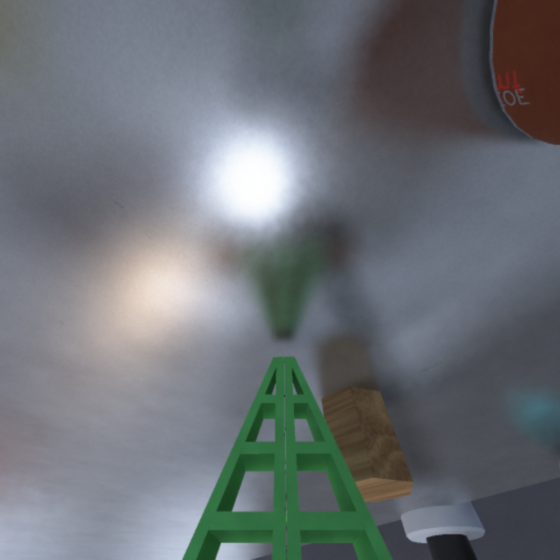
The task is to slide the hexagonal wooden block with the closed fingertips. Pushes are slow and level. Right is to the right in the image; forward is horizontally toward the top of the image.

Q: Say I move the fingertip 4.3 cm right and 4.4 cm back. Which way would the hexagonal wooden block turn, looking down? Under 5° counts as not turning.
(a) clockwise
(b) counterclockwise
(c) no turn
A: a
